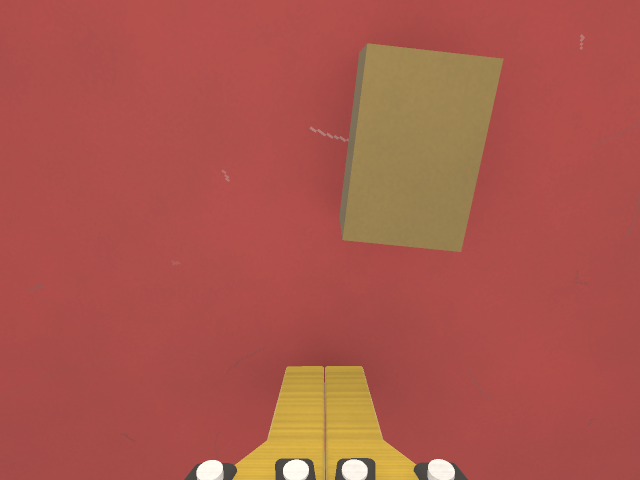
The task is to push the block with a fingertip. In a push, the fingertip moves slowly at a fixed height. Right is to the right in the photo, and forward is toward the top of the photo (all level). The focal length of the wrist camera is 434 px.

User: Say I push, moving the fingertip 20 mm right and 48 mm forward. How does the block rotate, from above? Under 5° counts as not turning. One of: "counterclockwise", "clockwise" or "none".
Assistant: counterclockwise

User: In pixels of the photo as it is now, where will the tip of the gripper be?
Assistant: (415, 216)

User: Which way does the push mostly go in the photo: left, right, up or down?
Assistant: up
